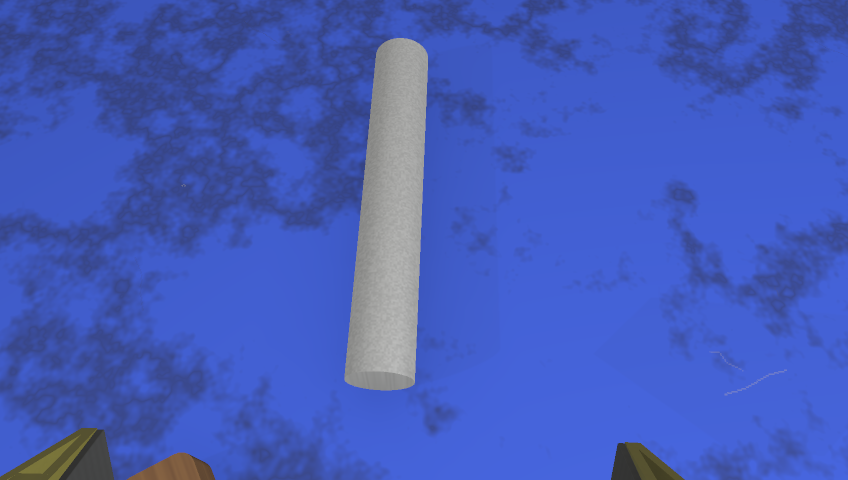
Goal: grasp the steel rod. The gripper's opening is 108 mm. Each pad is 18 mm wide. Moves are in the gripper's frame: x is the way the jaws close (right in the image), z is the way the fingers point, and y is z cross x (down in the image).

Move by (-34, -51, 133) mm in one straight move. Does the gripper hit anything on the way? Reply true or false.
false

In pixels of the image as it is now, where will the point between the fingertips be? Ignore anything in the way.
(308, 118)
